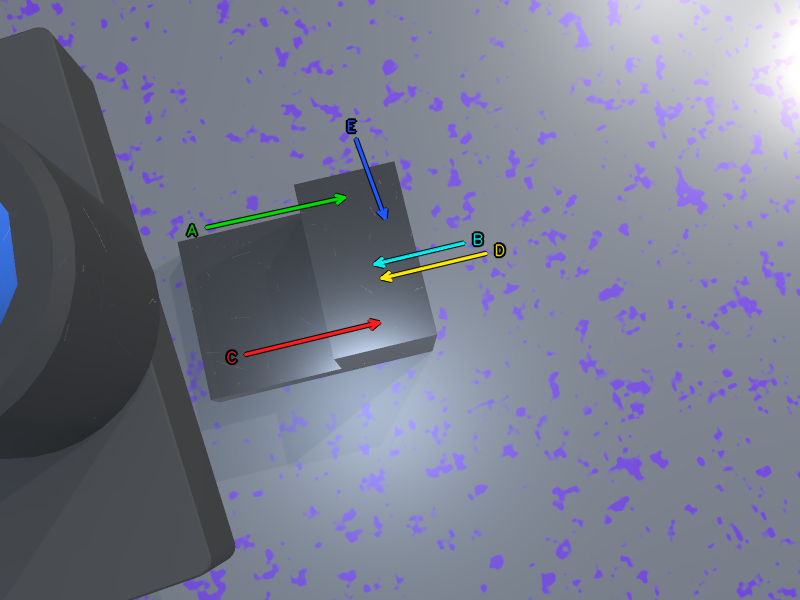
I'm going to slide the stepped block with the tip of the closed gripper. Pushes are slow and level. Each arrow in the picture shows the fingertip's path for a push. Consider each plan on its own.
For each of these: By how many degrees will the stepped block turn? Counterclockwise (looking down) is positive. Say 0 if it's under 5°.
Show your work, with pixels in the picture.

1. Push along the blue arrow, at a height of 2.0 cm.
Center of mass: (334, 284)
Path: (356, 139) to (384, 217)
Looking along the push, its line passes 2.4 cm left of the center of mass.
Pushing on the left turns it clockwise.
Answer: -17

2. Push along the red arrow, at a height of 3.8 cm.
Center of mass: (334, 284)
Path: (245, 354) to (378, 322)
Looking along the push, its line passes 1.9 cm right of the center of mass.
Pushing on the right turns it counterclockwise.
Answer: 26
